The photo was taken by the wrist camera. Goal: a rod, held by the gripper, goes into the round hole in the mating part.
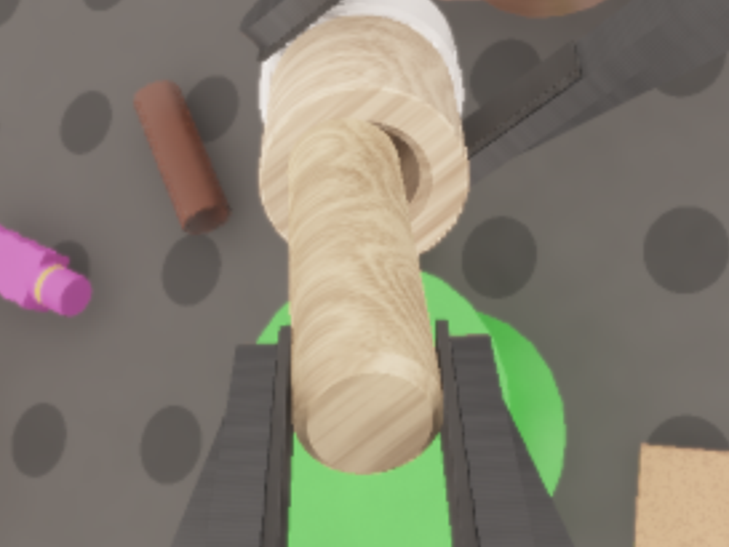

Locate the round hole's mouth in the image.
(365, 182)

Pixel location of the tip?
(343, 163)

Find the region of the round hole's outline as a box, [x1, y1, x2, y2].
[309, 132, 420, 230]

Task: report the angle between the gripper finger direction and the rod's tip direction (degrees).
2.8°

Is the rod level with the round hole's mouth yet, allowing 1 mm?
yes

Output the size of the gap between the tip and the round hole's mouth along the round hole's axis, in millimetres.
0.4 mm

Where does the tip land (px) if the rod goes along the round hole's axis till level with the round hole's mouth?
(343, 161)

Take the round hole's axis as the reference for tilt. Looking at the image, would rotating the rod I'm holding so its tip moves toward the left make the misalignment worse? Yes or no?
Yes

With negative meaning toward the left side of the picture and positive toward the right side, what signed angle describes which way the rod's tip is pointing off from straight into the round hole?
-2.7°

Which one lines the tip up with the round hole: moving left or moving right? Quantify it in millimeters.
right, 3.0 mm

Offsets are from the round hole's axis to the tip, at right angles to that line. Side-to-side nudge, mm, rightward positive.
3.0 mm

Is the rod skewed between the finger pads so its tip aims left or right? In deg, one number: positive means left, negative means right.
2.7

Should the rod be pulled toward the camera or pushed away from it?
pushed

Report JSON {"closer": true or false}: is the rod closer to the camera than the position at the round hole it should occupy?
{"closer": true}
